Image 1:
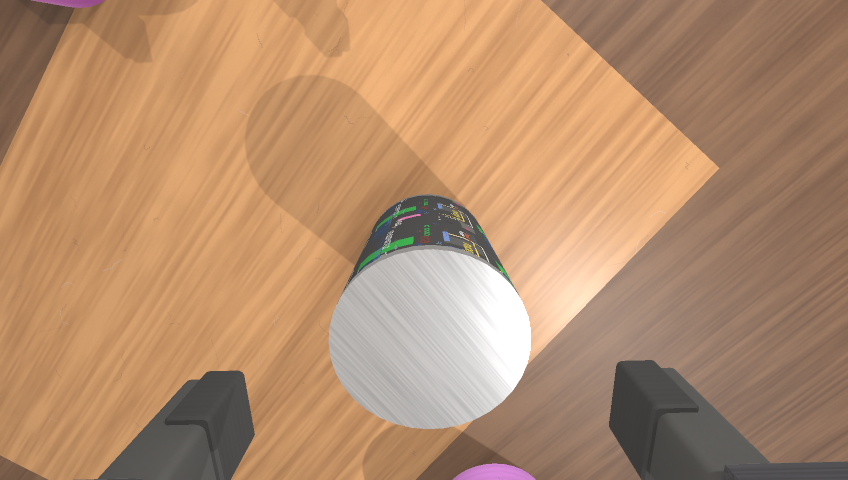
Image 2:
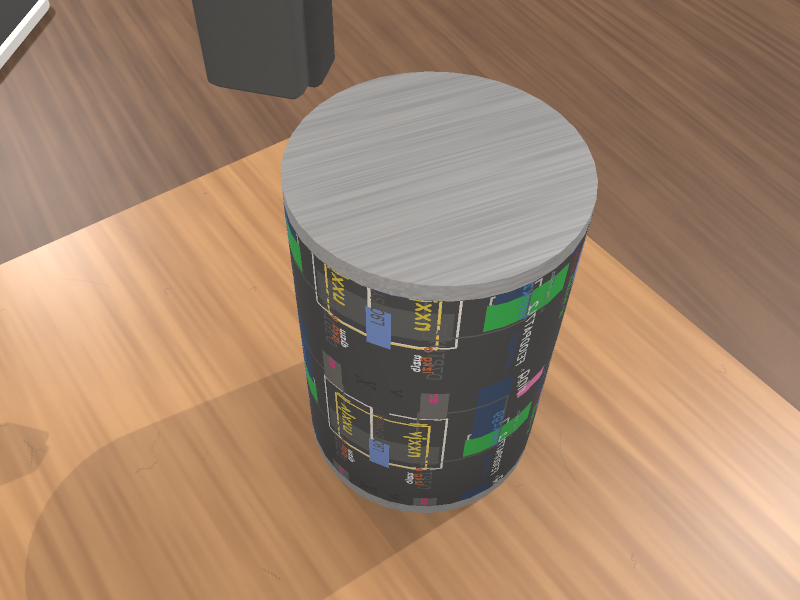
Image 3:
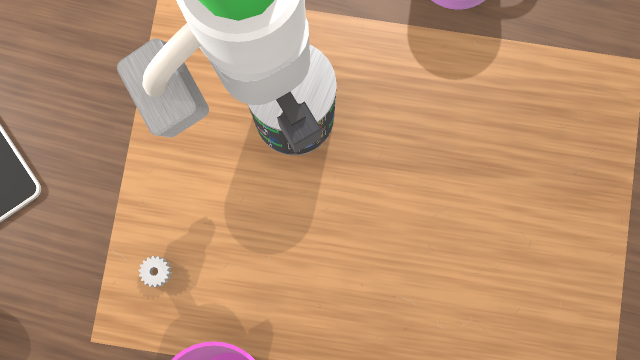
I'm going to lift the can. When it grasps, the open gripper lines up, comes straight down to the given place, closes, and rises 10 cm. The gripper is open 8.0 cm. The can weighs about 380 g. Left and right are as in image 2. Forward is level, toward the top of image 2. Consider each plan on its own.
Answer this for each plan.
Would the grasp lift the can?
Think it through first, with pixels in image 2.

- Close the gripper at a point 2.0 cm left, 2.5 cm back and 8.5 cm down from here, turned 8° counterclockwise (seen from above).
Open fingertips: (239, 457) and (307, 201)
Their height above the table: 7.9 cm
Way in: a finger hits the can at (311, 113).
Answer: No

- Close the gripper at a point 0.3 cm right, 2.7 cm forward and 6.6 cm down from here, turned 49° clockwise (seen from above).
Open fingertips: (234, 163) and (501, 82)
Their height above the table: 9.8 cm
Way in: clear.
The fingers overlap it by 1.2 cm from their tips.
They meet a corner or a slope.
That's too steep for friction to hold.
Answer: No

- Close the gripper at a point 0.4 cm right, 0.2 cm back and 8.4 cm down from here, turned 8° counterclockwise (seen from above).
Open fingertips: (353, 371) and (393, 148)
Their height above the table: 7.9 cm
Way in: clear.
The fingers overlap it by 3.1 cm from their tips.
Width at the pads: 7.1 cm
Once gripped, the pads press on it about 15° from head-on.
Weight: about 380 g
Center of mass: (428, 310), 1.5 cm horizontally from the middle of where it's gripped
The pads can hold that.
Answer: Yes
